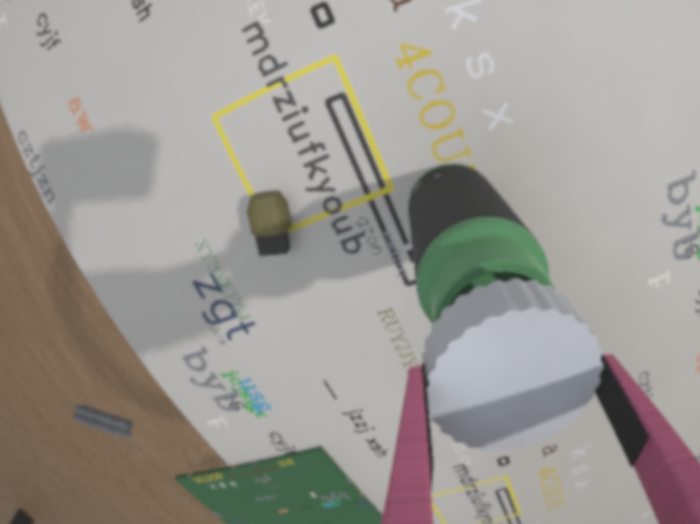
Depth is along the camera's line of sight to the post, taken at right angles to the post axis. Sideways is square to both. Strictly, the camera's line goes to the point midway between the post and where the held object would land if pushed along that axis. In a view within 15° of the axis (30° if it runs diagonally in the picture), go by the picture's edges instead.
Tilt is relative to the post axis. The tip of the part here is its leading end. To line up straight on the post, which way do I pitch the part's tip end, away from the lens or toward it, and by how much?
Toward the lens, 2°

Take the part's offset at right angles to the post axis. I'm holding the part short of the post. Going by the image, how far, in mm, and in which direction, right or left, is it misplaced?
2 mm, left
